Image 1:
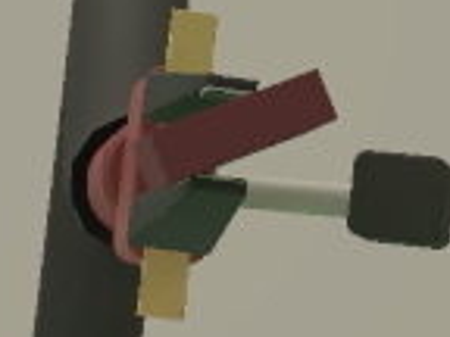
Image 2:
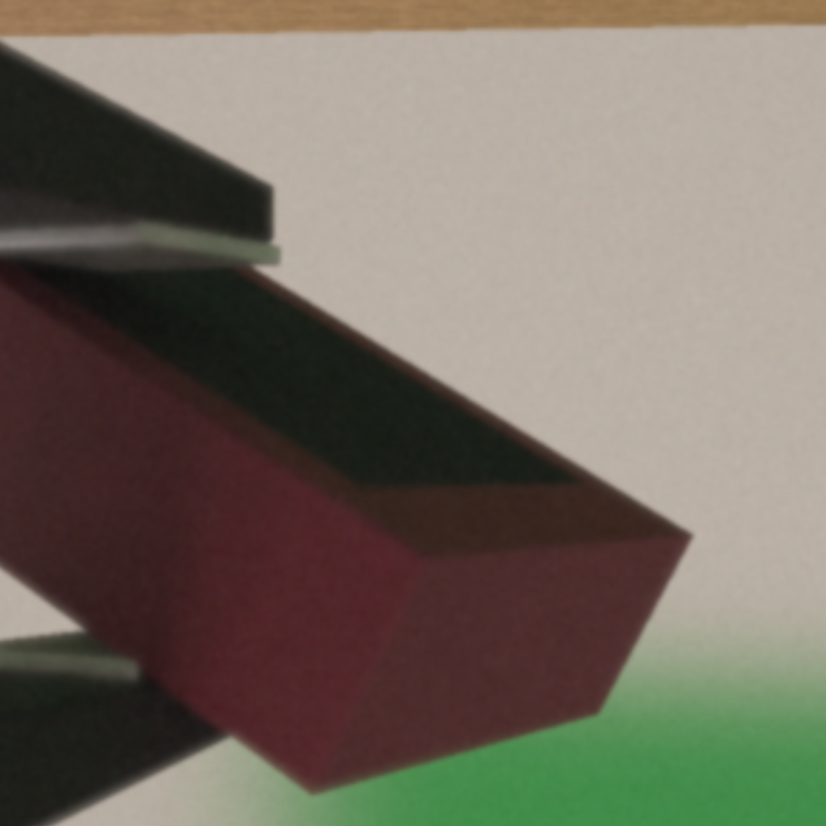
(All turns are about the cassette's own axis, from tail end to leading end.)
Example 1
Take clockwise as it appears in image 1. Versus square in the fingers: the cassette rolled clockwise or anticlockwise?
anticlockwise

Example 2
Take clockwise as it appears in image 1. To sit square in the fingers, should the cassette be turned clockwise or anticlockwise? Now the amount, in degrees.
clockwise, 28°

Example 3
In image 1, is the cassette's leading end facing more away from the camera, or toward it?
toward

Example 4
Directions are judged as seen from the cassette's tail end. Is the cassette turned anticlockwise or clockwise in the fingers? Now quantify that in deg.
clockwise, 28°
